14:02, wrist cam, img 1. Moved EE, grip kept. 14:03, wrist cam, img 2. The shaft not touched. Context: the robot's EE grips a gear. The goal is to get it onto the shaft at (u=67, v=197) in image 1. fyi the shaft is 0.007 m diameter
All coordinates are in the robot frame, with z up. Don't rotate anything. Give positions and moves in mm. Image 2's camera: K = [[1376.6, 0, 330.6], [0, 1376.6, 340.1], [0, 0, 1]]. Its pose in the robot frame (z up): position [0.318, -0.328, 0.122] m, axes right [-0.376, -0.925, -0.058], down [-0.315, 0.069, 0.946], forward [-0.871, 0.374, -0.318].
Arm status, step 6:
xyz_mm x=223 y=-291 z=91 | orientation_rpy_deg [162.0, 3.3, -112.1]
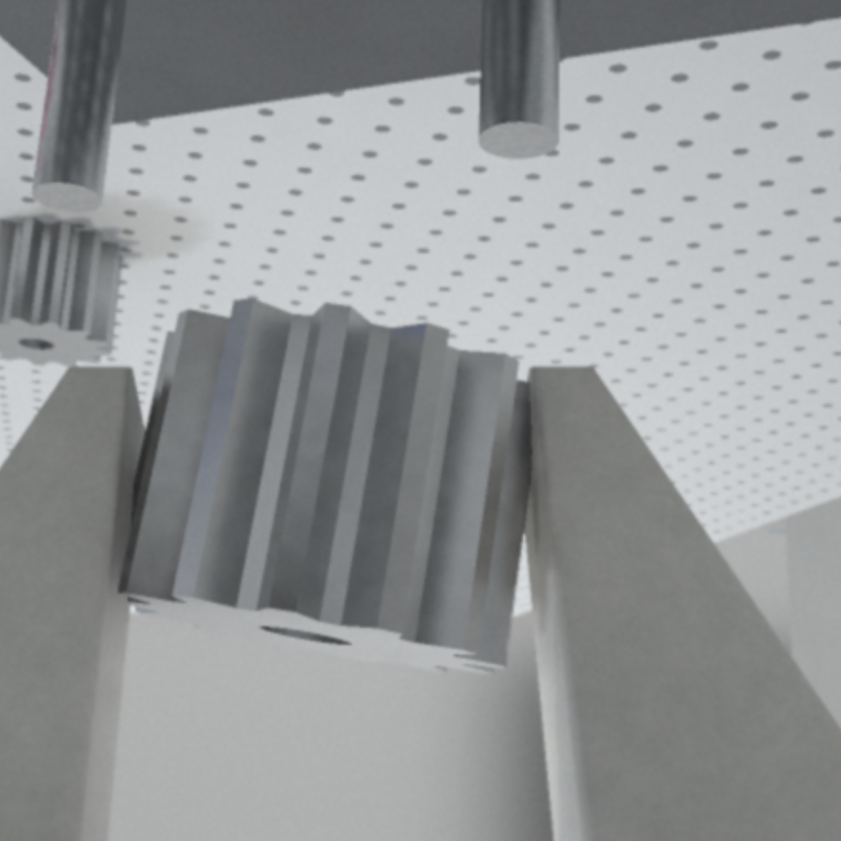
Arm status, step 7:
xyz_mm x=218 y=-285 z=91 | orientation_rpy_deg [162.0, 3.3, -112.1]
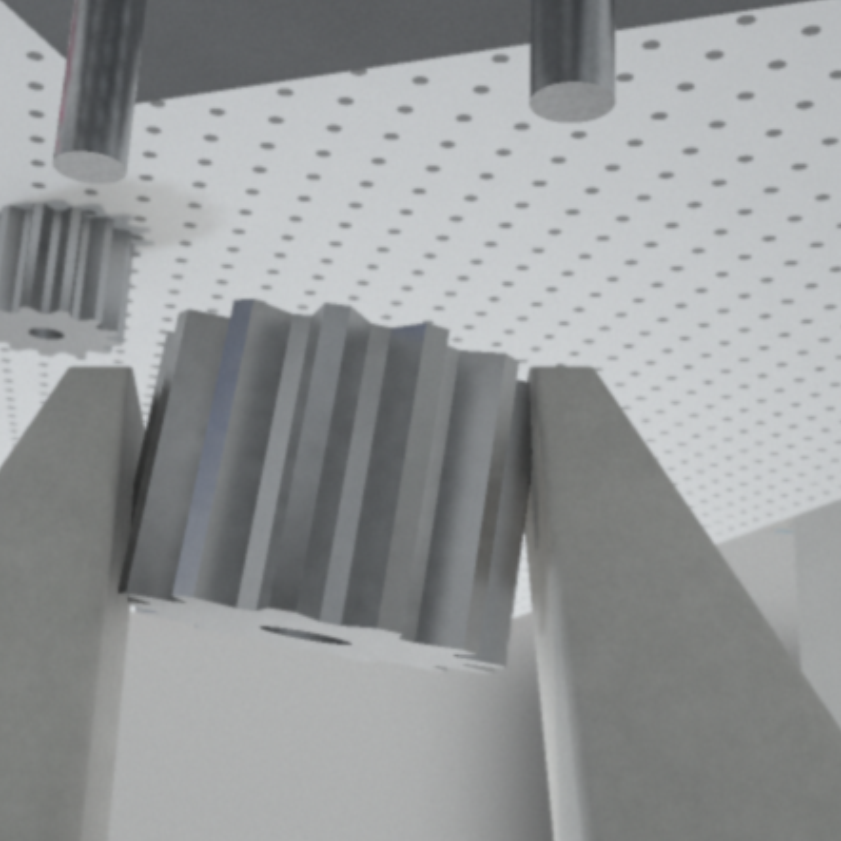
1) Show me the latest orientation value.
[162.0, 3.3, -112.1]

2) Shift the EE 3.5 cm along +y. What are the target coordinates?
x=218 y=-250 z=91

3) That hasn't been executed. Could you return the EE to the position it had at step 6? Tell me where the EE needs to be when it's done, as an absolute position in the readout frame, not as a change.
x=223 y=-291 z=91
